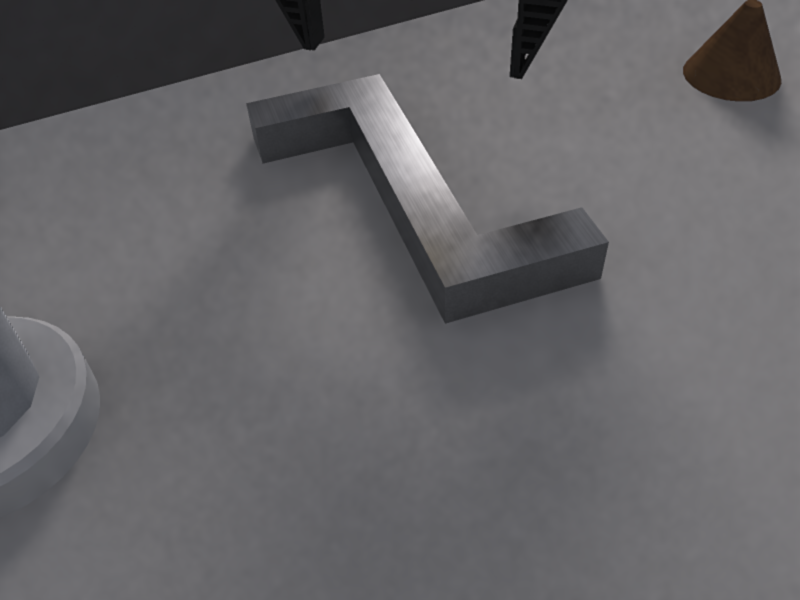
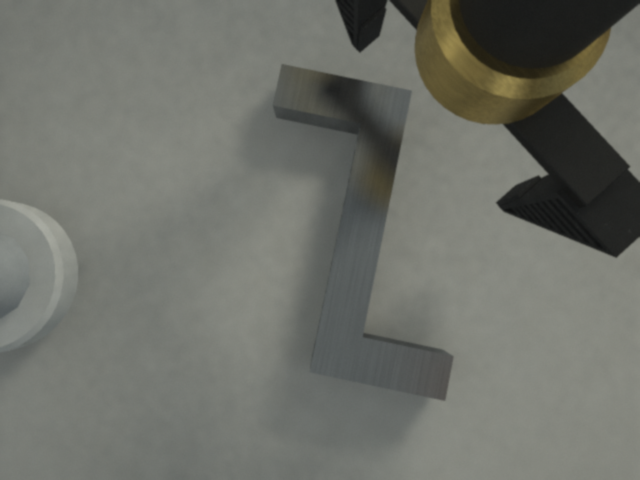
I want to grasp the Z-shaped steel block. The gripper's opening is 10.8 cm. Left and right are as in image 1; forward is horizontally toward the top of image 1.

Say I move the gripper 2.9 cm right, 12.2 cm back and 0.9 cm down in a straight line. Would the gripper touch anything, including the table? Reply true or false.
false
